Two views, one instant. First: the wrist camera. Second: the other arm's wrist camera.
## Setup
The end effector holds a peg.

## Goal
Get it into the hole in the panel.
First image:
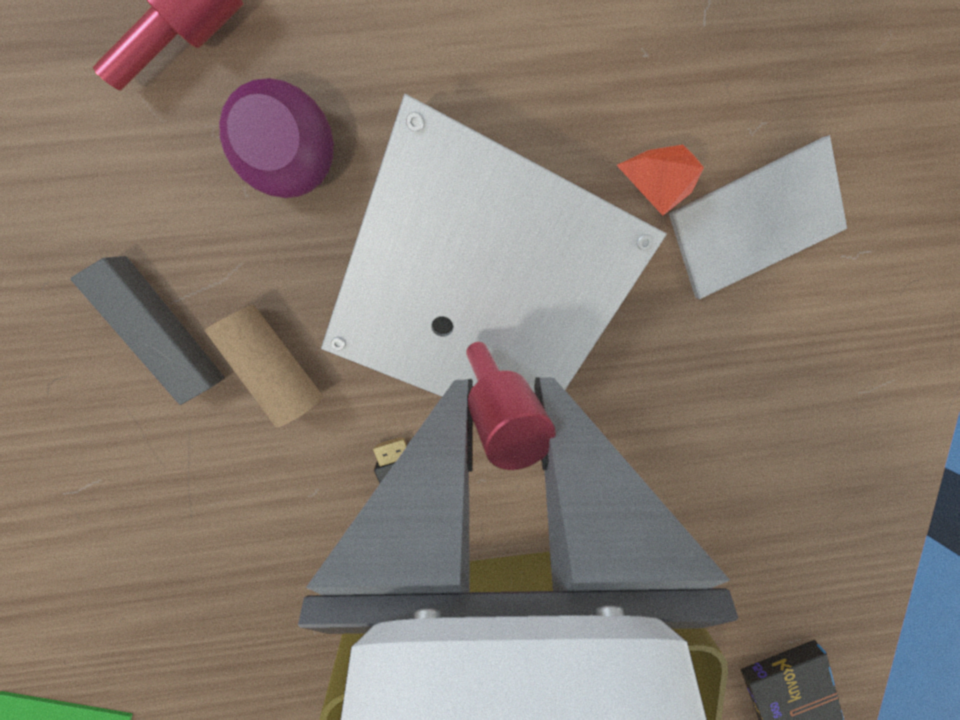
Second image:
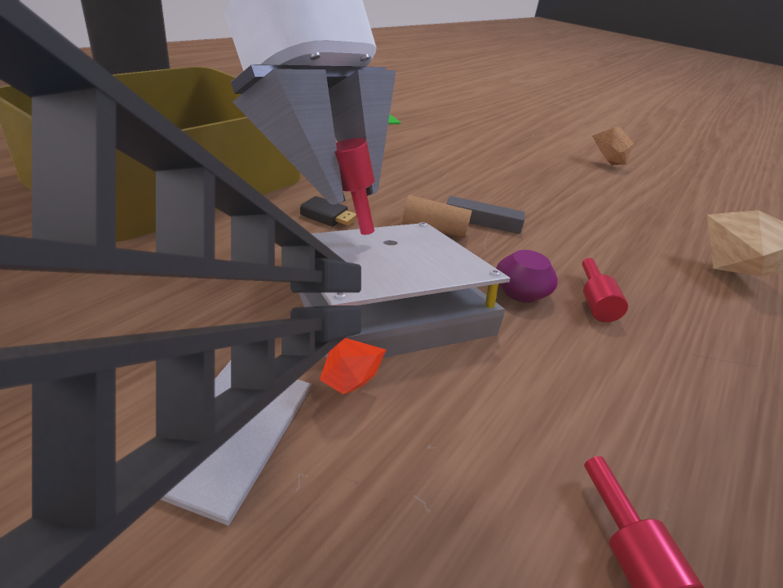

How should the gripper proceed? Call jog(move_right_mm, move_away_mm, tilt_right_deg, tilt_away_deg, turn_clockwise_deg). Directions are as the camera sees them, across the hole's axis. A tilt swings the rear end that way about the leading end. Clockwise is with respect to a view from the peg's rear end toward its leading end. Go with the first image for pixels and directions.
jog(-13.6, -4.3, -15, -2, 0)
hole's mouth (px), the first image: (442, 326)
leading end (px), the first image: (476, 351)
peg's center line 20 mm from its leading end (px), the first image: (491, 382)
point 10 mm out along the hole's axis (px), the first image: (439, 337)
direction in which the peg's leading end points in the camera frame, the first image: [-0.25, -0.50, 0.83]
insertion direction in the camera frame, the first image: [0.00, -0.45, 0.89]
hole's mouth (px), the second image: (390, 242)
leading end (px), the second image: (367, 231)
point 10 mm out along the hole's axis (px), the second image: (391, 226)
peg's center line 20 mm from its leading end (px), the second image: (360, 198)
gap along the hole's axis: 8.1 mm
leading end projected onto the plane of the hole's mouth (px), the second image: (367, 245)
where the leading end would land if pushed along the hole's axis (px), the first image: (477, 342)
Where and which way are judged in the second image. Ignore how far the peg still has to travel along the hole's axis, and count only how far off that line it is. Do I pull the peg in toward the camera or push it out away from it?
Push it out away from the camera, 5.4 mm.
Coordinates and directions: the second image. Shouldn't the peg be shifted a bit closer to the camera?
No
